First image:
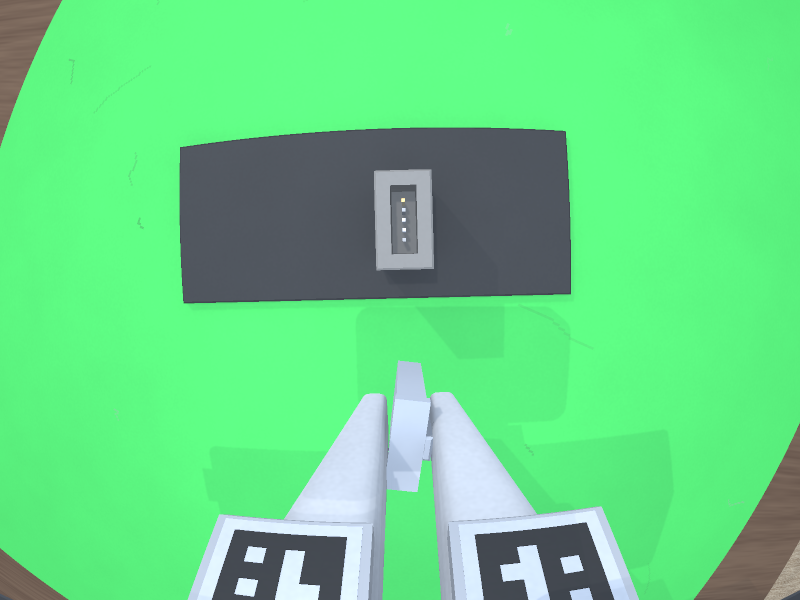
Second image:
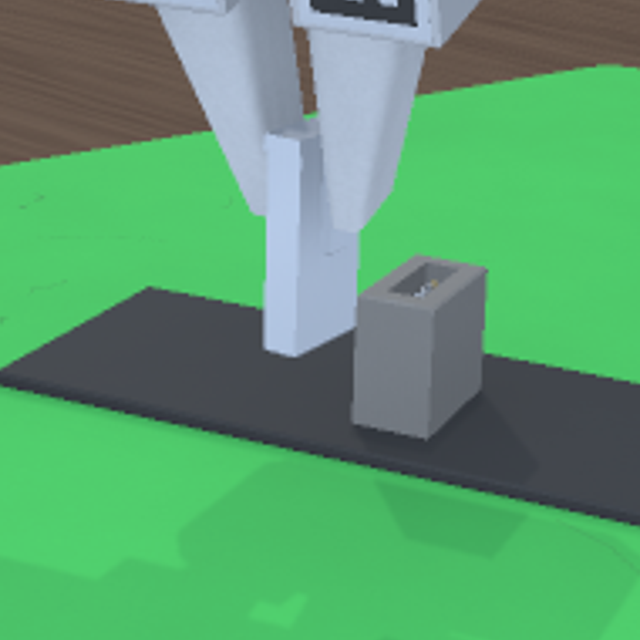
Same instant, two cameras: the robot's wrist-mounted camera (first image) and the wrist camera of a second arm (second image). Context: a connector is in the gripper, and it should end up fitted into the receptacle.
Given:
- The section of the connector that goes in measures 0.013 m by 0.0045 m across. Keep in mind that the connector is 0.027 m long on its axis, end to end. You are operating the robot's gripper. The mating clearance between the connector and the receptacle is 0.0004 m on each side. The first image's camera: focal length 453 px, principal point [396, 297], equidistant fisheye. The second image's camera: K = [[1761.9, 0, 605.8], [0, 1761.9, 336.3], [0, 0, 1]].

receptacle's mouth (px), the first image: [403, 219]
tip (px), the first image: [405, 392]
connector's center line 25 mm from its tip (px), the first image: [406, 442]
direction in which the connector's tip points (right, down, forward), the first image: [0.01, -0.09, 1.00]
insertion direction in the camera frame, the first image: [0.02, -0.11, 0.99]
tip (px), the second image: [310, 339]
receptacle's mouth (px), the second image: [424, 279]
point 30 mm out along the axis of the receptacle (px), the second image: [433, 70]
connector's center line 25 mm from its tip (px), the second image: [317, 141]
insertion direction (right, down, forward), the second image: [-0.08, 0.93, 0.36]
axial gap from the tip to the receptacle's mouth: 3 mm
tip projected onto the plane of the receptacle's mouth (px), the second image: [309, 361]
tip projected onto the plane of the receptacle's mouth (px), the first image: [405, 388]
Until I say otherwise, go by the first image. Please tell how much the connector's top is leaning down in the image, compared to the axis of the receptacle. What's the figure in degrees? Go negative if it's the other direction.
-1
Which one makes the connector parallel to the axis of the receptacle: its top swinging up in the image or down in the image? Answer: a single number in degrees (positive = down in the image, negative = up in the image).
1
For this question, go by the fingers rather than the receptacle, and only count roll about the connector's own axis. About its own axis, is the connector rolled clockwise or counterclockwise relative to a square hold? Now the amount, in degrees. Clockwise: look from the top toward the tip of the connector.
clockwise, 8°
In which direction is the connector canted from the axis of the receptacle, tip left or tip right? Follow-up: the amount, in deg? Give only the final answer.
0°
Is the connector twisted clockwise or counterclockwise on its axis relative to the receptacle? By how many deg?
clockwise, 8°
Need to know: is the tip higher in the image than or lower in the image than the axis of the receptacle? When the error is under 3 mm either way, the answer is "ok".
lower
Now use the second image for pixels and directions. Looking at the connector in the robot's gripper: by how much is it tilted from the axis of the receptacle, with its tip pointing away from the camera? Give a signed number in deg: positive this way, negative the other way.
-1
